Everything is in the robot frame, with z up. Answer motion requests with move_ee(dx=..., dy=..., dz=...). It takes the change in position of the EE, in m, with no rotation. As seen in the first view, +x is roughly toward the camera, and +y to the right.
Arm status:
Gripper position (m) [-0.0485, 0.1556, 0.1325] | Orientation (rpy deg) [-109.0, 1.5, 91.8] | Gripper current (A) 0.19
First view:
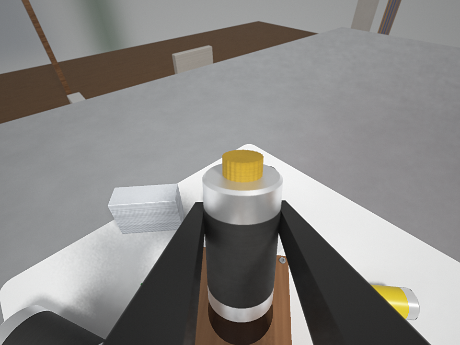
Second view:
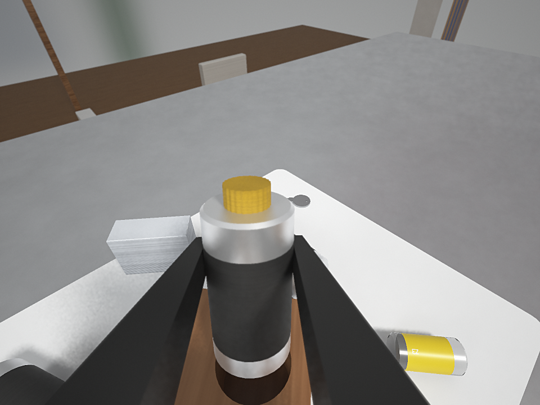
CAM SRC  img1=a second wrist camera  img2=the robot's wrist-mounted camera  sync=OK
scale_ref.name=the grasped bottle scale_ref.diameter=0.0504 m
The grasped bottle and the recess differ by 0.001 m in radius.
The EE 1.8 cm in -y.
move_ee(dx=0.0000, dy=-0.0180, dz=0.0000)
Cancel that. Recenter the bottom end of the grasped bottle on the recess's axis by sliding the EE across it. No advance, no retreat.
move_ee(dx=0.0049, dy=0.0000, dz=0.0000)
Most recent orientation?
[-109.0, 1.5, 91.8]
